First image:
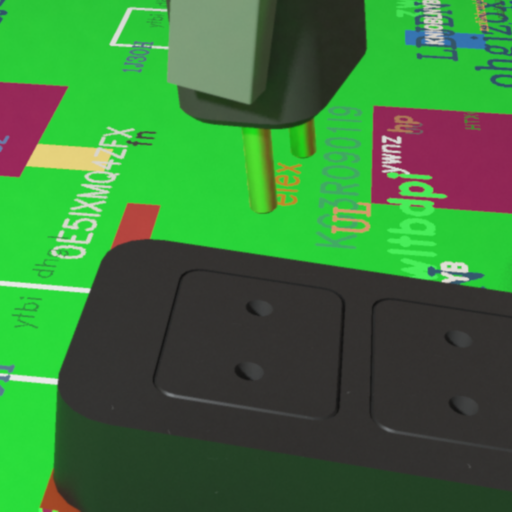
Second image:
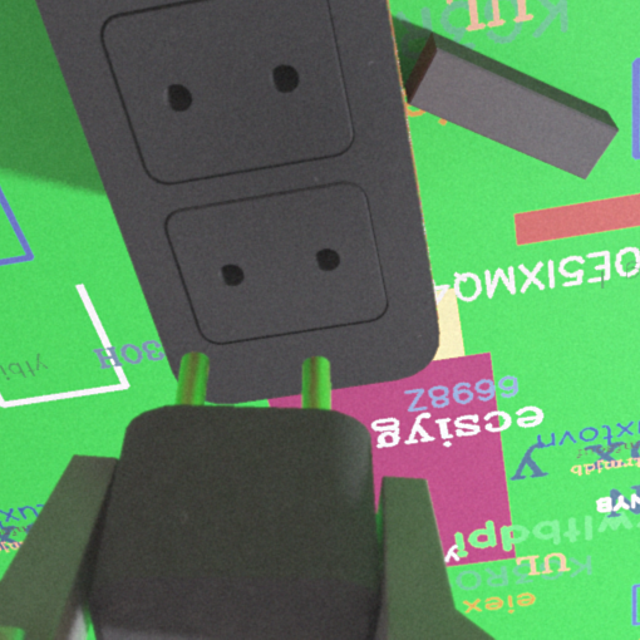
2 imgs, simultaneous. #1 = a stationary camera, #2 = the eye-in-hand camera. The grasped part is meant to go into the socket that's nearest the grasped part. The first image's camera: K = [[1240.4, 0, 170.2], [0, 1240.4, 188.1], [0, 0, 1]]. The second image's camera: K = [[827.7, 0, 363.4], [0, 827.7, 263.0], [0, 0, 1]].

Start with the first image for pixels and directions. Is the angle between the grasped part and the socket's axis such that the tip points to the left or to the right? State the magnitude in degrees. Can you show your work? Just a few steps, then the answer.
Tip at [284, 180]
20 mm back along its center line: [274, 67]
If it were straight, that would be at [300, 68]
The difference has a component of 25.9 px to the left
At about 6.44 px/mm, that's 25.9 / 6.44 = 4.0 mm
Its tail end leans asin(4.0 / 20) = 12° that way, so its tip points to the right
Answer: Right, 12 degrees
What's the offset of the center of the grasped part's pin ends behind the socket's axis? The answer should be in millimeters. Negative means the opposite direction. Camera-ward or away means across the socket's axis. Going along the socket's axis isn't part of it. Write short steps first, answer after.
The first image: tip at [284, 180], socket at [254, 338]
The second image: tip at [256, 361], socket at [279, 267]
Let g be the gap along the axis, d the offset away from the first image's camera, and s the offset to the right in the first image
s ≈ 1.3 mm
In the first image it looks 26.2 mm out along the axis: 0.81 g + 0.59 d = 26.2
In the second image it looks -1.0 mm across the axis (right is positive): -0.93 d - 0.38 s = -1.0
Solving: g = 31.9 mm, d = 0.5 mm
Answer: 0.5
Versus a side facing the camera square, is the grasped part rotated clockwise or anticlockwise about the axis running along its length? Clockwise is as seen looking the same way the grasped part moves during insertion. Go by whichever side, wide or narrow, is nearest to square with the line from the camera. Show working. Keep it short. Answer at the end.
Across its tip, its midline runs from [272, 179] to [296, 181]
Square to the camera, that would run from [272, 181] to [297, 179]
So it's rolled about 22° clockwise
Answer: Clockwise
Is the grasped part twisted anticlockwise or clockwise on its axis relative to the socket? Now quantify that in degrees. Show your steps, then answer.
Across its tip, its midline runs from [272, 179] to [296, 181]
Matched to the socket, that would run from [272, 180] to [297, 179]
So it's rolled about 16° clockwise
Answer: Clockwise, 16 degrees
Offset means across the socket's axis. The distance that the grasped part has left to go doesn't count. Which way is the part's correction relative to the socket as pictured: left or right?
Left
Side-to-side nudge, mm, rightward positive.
-1.3 mm
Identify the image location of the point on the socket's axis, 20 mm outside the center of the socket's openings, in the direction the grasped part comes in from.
[267, 242]
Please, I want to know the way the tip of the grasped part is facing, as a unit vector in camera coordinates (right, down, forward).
[0.12, 0.87, 0.47]
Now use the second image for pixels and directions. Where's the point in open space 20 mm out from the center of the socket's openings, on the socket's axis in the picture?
[269, 325]
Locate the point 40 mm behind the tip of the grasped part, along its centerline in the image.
[239, 604]
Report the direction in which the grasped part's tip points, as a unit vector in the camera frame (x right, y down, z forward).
[-0.05, -0.65, 0.76]
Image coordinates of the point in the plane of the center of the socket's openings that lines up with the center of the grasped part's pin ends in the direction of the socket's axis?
[274, 262]
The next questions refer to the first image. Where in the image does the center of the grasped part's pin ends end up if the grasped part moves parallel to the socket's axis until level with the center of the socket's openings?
[261, 337]
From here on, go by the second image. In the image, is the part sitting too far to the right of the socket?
No
